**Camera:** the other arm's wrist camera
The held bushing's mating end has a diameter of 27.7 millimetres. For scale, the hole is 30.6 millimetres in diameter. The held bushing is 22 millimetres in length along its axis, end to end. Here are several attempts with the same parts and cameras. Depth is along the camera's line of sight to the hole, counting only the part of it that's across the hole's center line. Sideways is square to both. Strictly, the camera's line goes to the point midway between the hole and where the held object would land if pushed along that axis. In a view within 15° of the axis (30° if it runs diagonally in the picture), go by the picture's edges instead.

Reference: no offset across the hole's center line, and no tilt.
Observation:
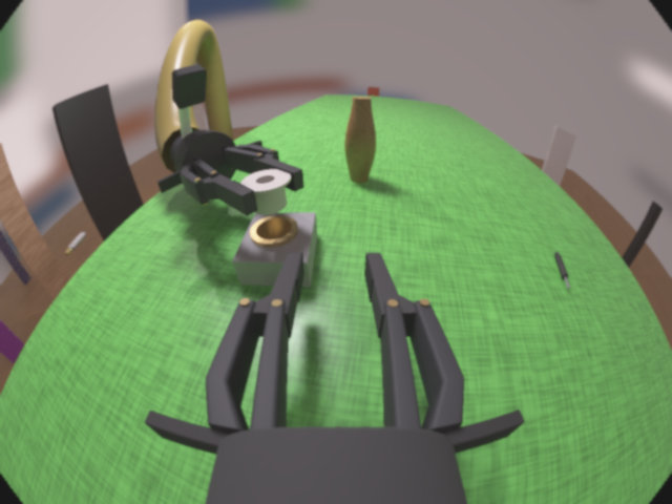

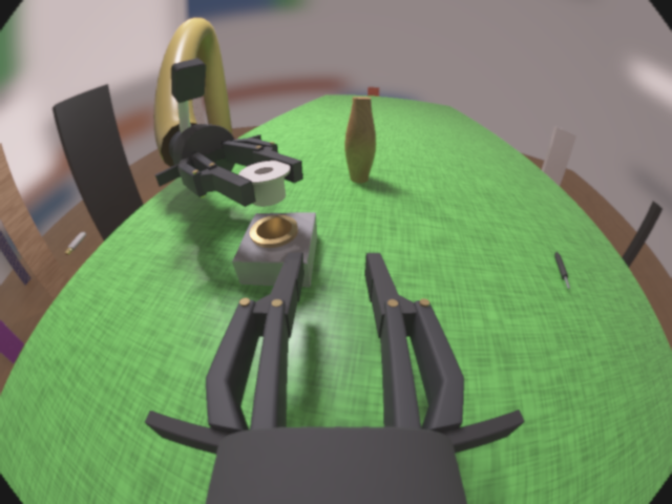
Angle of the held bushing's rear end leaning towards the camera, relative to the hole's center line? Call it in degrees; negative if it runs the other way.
0
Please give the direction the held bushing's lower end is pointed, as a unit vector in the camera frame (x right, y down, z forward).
[0.01, 0.75, 0.66]

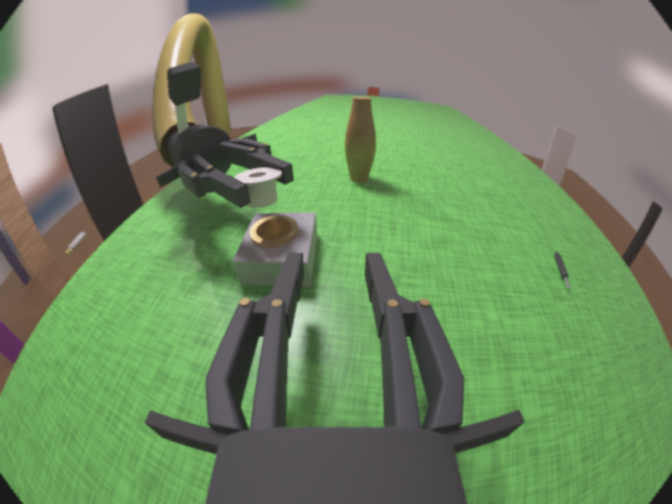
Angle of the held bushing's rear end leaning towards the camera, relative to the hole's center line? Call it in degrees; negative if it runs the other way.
-6
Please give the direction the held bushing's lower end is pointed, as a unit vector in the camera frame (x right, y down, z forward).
[0.00, 0.82, 0.57]

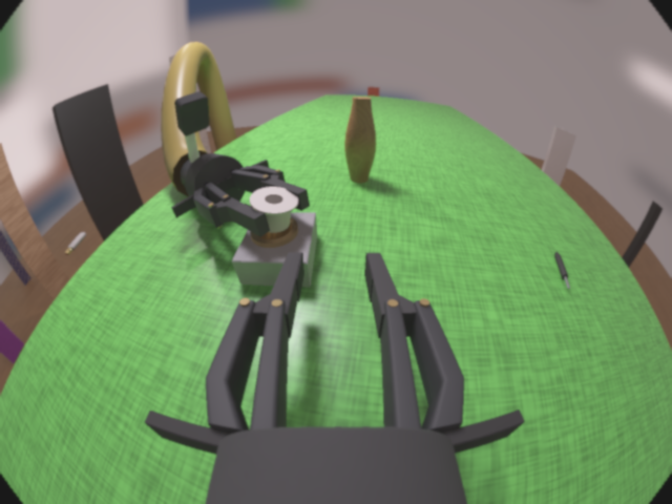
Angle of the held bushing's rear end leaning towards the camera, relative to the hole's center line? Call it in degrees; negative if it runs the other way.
5
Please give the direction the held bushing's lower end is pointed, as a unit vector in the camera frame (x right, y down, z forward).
[-0.18, 0.71, 0.67]

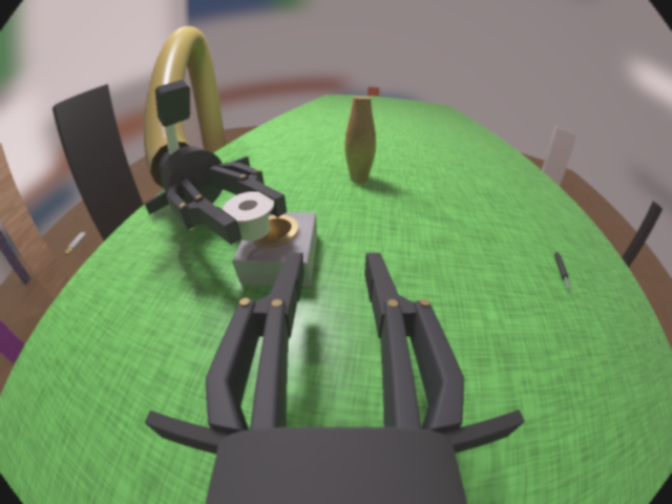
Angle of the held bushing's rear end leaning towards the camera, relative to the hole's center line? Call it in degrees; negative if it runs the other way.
3
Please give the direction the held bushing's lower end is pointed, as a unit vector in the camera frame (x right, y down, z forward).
[-0.05, 0.72, 0.69]

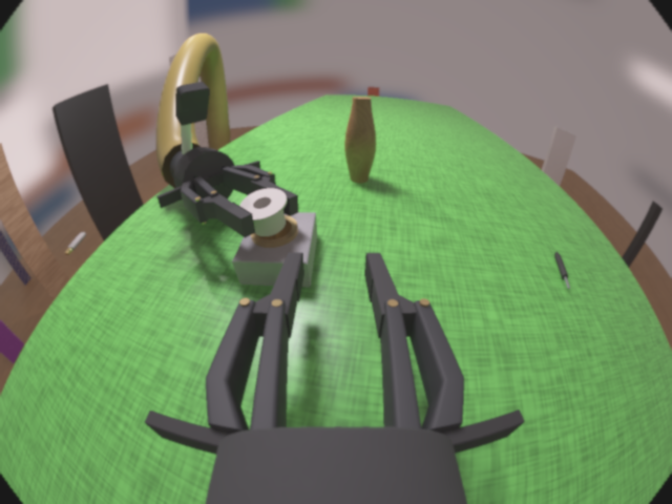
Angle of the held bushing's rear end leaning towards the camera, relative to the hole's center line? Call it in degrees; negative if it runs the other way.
7
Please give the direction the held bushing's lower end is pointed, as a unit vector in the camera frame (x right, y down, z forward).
[0.07, 0.65, 0.75]

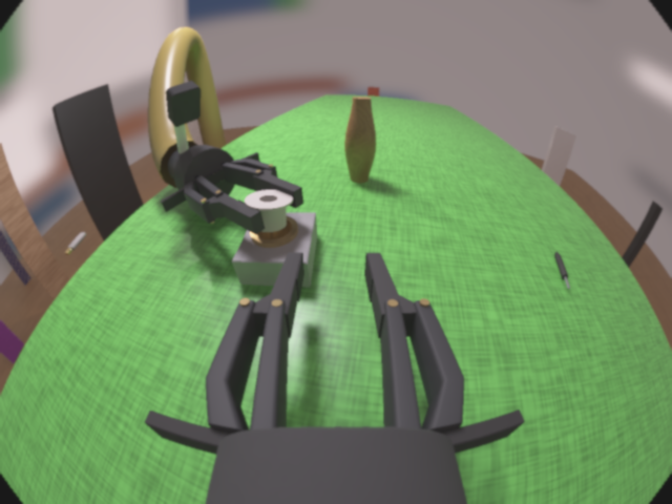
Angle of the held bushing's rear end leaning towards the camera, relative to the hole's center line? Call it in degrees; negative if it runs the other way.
-5
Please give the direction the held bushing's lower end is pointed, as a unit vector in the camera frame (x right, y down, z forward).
[-0.09, 0.82, 0.56]

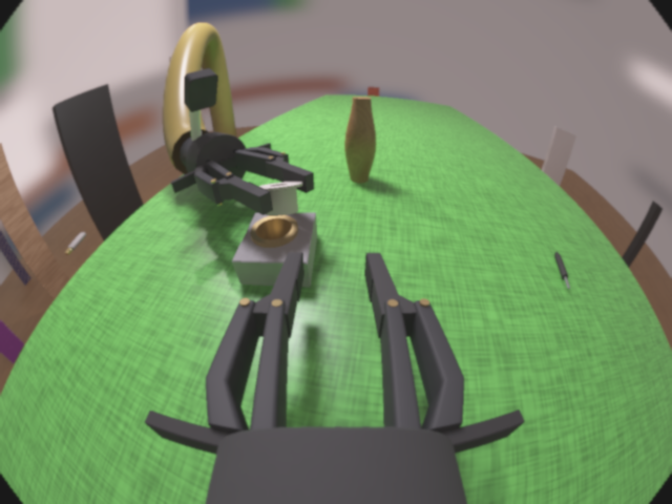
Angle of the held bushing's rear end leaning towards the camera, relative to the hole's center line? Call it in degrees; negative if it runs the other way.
-20
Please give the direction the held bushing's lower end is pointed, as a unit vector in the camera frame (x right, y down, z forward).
[0.05, 0.93, 0.37]
